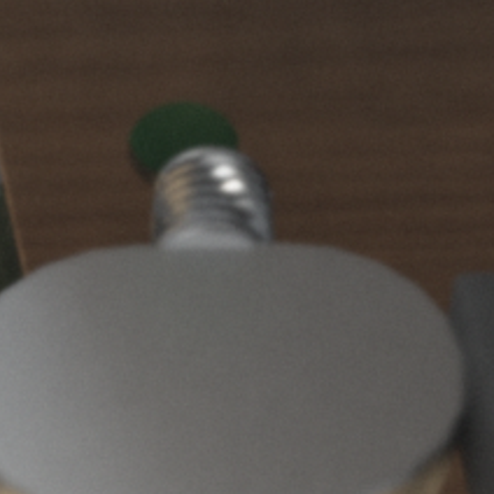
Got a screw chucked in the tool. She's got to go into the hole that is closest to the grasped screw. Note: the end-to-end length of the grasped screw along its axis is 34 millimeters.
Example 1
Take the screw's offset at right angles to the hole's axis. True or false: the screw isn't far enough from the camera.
True
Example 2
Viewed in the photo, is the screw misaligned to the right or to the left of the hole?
Right
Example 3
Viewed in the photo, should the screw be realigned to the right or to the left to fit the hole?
Left
